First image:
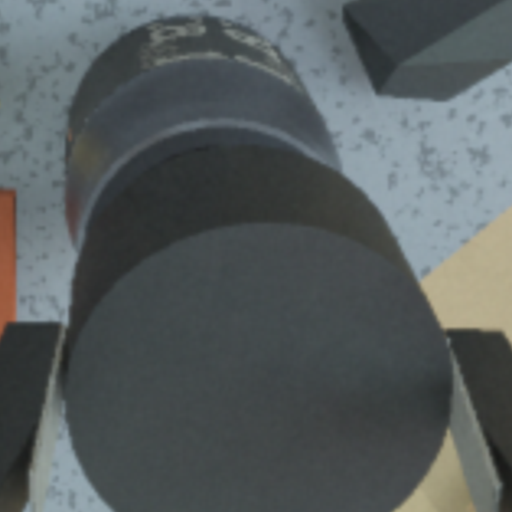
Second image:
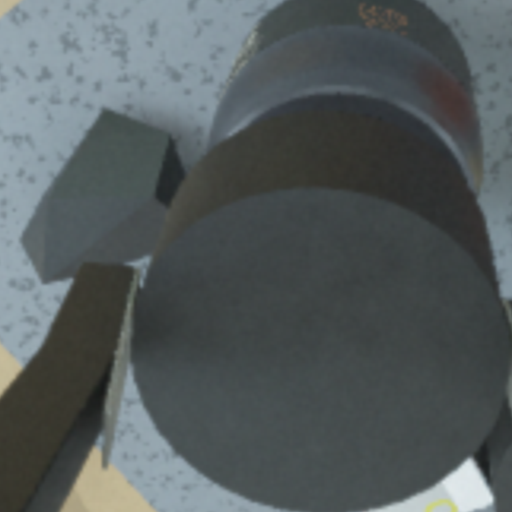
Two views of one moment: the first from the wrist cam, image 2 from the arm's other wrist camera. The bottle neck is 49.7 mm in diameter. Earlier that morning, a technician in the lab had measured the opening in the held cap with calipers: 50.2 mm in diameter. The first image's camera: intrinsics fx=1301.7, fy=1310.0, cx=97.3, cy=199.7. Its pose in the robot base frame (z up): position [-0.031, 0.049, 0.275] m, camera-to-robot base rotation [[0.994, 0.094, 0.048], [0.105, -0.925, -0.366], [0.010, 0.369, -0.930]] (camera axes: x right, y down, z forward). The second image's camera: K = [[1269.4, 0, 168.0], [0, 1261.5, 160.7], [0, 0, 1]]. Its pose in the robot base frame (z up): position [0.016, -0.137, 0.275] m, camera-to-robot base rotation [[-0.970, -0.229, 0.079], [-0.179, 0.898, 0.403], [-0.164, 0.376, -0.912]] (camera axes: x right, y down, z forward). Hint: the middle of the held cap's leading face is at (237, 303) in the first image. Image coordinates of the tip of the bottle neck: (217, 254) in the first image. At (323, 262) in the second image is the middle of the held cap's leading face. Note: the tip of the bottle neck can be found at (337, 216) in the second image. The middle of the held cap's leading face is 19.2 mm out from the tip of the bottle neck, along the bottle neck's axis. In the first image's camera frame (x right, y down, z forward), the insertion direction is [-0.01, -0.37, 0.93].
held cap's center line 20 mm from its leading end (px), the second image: (318, 321)
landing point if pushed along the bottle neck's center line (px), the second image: (329, 215)
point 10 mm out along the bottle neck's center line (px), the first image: (222, 279)
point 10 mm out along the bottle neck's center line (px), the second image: (335, 240)
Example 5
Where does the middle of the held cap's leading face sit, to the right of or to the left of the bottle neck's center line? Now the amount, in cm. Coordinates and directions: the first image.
0.14 cm right
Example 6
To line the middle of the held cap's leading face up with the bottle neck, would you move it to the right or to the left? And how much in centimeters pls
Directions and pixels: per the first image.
0.14 cm left
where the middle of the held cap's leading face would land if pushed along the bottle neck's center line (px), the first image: (225, 255)
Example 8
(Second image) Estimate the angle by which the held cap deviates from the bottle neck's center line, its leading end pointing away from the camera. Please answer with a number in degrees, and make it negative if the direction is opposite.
0
